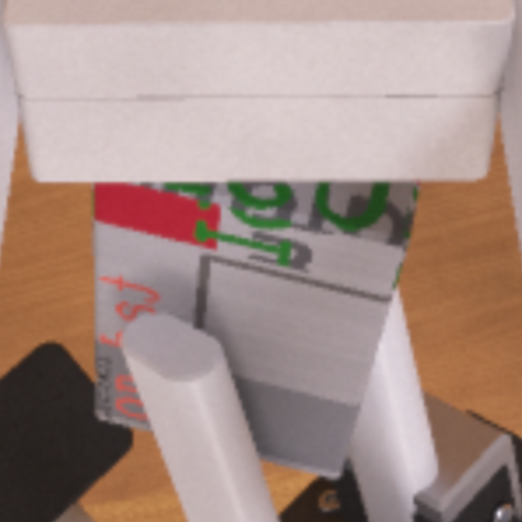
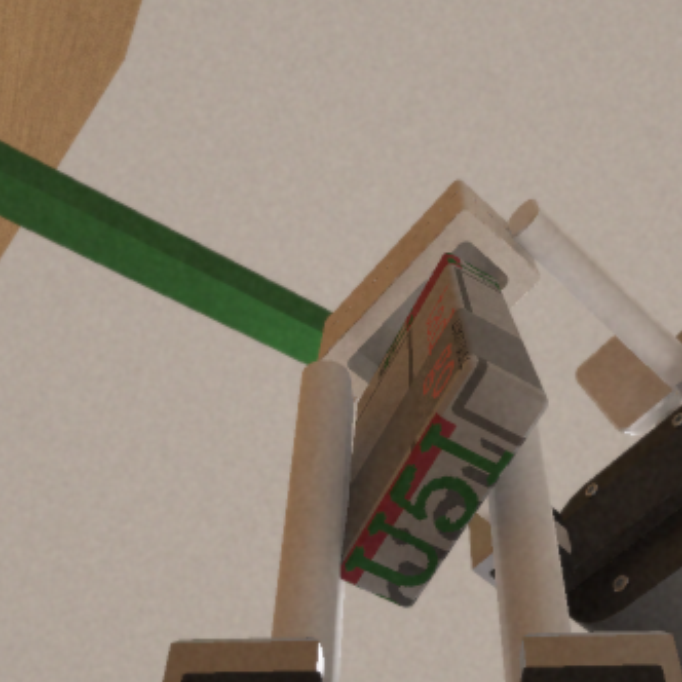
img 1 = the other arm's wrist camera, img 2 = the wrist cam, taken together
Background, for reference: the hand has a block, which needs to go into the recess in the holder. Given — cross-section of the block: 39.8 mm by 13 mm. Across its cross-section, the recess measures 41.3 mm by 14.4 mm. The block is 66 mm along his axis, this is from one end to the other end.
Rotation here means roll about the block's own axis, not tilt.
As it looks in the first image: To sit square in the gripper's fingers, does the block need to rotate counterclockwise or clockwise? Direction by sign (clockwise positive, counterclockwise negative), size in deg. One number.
30.3
